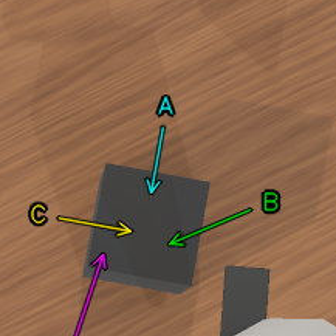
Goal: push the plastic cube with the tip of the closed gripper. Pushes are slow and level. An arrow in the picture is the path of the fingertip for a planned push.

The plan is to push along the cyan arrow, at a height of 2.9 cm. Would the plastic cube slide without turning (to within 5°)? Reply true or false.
true
